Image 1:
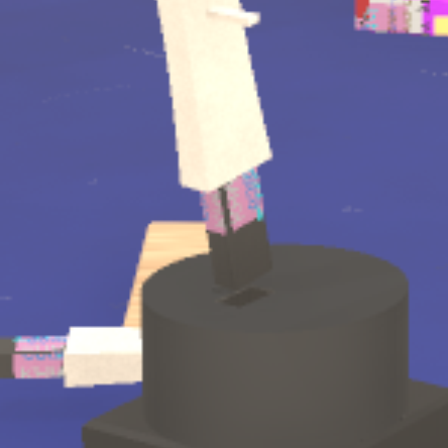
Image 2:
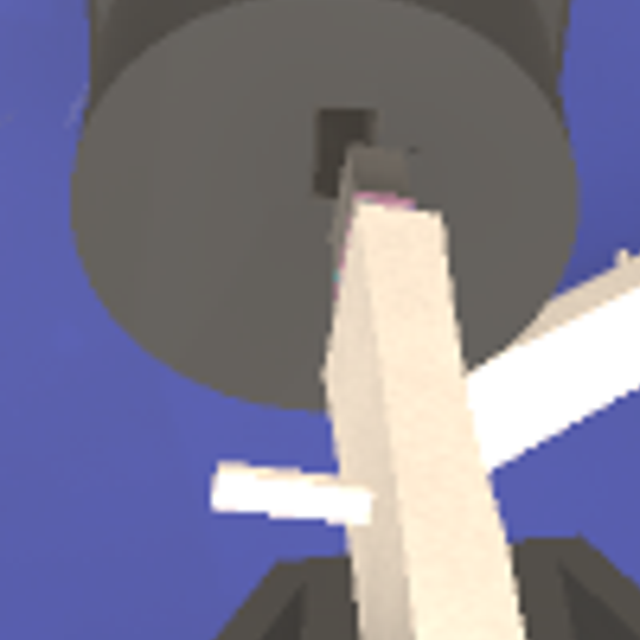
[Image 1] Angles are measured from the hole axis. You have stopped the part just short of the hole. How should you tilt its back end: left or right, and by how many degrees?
Right, 8°

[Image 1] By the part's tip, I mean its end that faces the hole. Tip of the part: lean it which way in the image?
Left

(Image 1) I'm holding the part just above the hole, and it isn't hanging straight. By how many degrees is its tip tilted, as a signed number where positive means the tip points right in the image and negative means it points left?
8°

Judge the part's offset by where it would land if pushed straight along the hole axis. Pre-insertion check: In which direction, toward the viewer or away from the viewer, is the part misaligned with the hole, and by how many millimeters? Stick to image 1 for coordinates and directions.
Away from the viewer, 2.8 mm

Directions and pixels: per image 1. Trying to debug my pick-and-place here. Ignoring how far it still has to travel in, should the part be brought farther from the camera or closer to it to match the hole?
Closer

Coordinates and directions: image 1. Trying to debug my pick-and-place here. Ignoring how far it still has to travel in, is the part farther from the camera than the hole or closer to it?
Farther

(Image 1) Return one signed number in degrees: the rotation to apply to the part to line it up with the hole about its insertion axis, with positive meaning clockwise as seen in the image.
-7

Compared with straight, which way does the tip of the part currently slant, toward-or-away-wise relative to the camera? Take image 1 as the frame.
Away from the camera

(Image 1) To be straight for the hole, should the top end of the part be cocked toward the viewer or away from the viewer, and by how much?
Away from the viewer, 7°
